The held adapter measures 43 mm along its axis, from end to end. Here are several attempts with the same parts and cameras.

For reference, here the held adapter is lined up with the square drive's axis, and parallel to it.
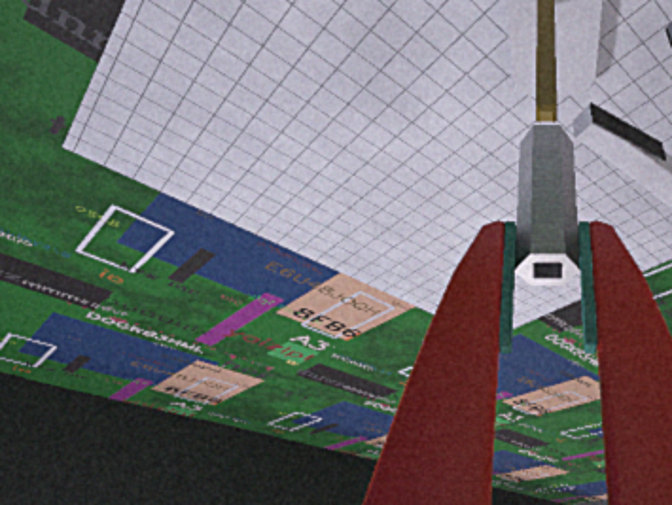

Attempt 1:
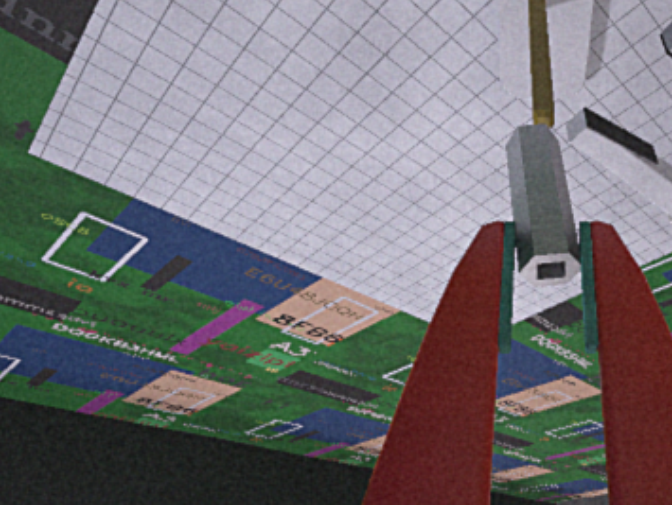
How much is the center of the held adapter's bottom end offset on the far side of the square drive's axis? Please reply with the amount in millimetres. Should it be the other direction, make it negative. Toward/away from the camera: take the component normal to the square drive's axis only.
-1.4

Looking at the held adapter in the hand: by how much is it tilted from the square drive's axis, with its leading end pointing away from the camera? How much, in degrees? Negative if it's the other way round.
0

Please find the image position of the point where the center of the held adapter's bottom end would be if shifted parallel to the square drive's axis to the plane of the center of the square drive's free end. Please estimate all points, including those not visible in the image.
[531, 118]

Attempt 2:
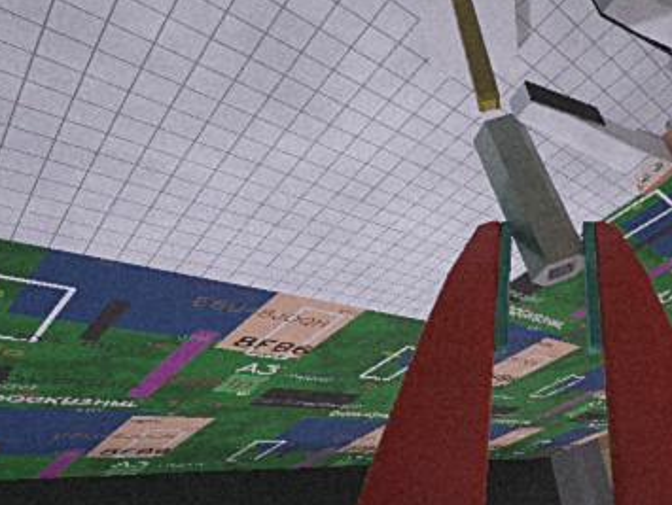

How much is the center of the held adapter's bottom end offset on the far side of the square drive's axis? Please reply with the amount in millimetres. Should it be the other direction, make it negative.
-2.4

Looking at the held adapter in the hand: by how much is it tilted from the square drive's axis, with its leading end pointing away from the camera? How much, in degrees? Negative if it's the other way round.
-8

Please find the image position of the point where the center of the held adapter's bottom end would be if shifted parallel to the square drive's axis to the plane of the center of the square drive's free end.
[489, 98]

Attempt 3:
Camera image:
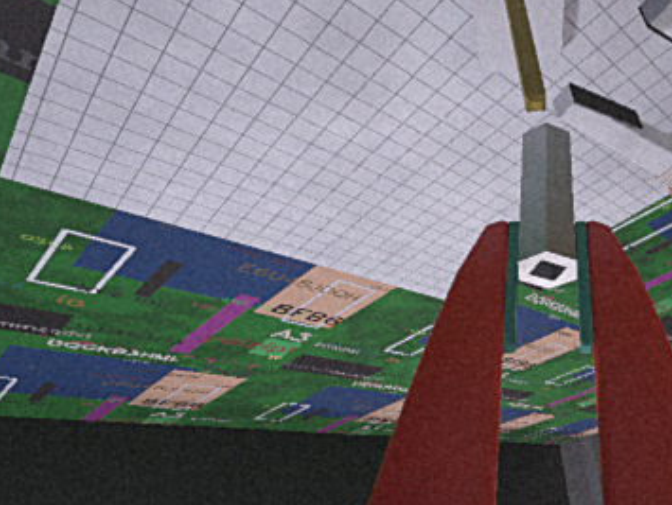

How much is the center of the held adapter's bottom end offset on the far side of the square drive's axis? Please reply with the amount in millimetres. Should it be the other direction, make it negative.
-3.6

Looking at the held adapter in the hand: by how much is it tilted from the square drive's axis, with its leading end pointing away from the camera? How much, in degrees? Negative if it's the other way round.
7

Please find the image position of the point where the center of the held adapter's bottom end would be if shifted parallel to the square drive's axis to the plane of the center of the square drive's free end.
[536, 97]

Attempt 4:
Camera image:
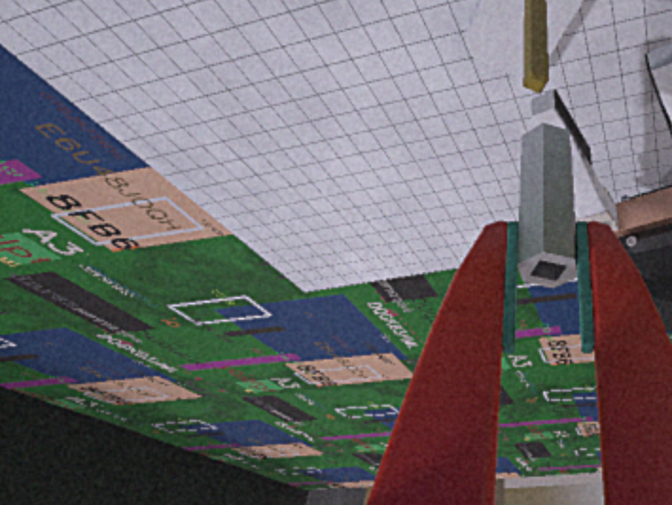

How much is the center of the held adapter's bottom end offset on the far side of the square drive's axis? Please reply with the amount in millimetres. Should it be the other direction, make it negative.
0.3

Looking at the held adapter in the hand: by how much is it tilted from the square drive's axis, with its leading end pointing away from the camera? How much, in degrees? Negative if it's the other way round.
0

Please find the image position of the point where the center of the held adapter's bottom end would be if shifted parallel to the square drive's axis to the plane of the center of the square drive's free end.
[545, 86]

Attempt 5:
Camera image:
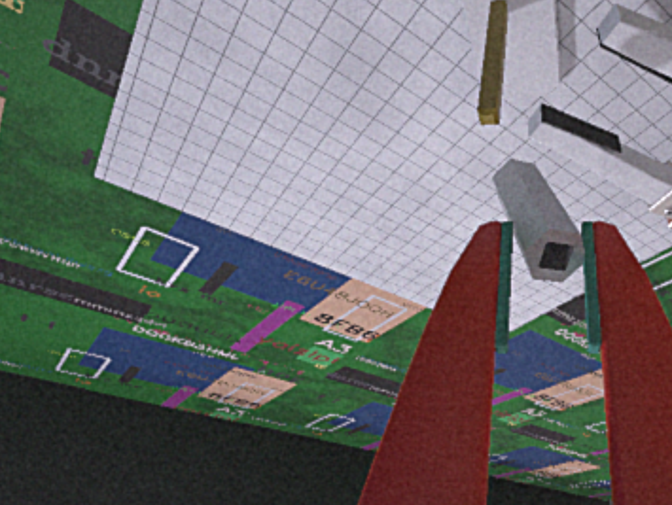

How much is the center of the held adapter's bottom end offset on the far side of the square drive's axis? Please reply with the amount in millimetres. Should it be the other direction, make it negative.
2.2

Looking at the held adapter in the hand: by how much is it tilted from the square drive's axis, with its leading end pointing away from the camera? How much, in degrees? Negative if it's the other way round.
24

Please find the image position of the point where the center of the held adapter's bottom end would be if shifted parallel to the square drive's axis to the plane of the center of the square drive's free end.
[518, 128]

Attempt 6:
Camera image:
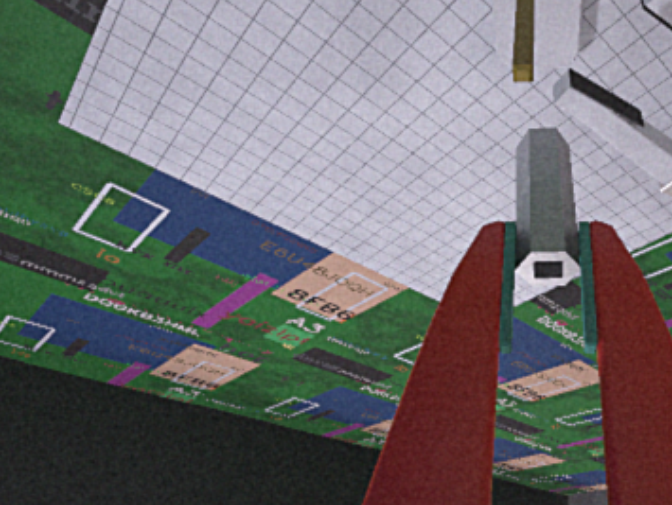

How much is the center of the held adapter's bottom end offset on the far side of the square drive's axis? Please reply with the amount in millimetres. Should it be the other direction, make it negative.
4.8

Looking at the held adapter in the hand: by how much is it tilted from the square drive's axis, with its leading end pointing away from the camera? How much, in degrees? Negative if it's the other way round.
2

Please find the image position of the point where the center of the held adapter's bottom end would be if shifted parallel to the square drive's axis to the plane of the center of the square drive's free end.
[542, 89]

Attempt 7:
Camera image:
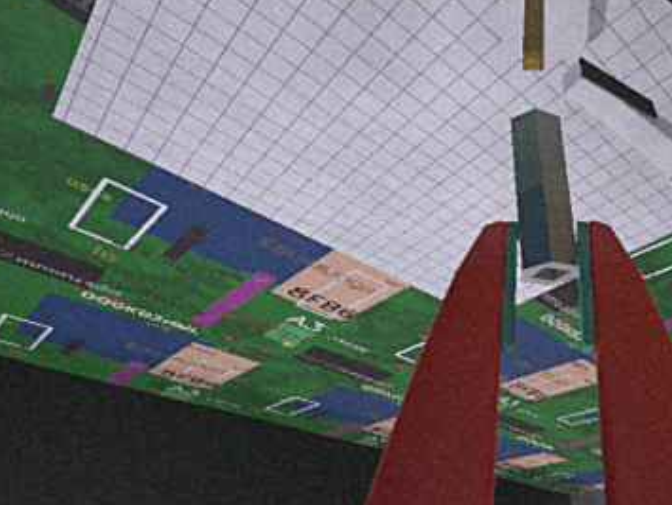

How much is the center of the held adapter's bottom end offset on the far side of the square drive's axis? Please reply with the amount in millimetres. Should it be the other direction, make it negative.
3.5

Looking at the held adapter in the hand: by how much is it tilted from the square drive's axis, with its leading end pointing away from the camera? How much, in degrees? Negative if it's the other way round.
-11

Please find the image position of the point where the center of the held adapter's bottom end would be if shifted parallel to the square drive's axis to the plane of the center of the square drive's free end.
[535, 74]
